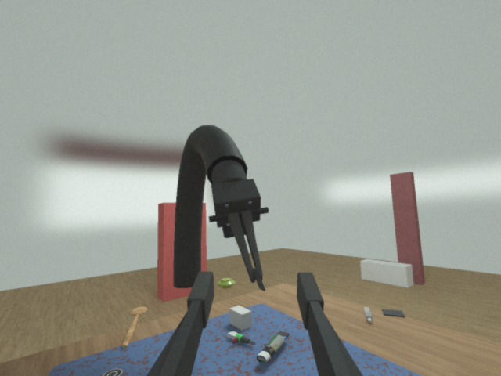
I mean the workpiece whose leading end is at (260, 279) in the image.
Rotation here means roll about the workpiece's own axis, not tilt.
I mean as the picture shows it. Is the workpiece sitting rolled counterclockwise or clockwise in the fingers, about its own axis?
counterclockwise
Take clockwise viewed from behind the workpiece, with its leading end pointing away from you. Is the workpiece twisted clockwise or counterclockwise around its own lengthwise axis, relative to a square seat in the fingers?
clockwise
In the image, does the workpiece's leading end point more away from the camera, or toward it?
toward
